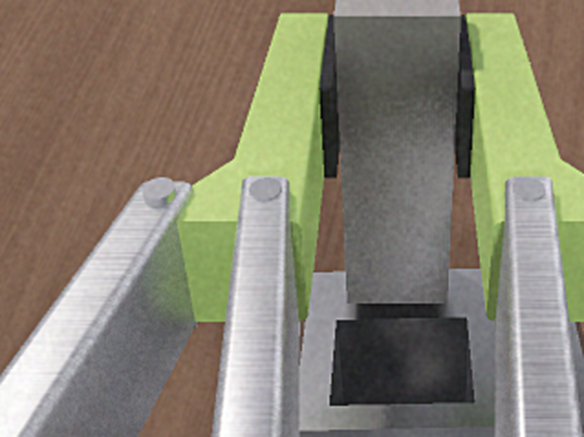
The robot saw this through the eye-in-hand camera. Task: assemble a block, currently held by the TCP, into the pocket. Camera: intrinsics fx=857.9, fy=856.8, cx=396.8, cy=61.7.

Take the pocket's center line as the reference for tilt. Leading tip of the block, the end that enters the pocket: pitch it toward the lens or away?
Toward the lens
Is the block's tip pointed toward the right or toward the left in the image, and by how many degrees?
Toward the left, 2°
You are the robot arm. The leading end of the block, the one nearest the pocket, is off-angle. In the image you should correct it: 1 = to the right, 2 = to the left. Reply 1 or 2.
1
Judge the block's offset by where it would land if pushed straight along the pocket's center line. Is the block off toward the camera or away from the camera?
away from the camera
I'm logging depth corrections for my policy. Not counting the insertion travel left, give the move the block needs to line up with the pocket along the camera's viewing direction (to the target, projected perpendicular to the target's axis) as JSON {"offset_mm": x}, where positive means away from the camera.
{"offset_mm": -20.4}
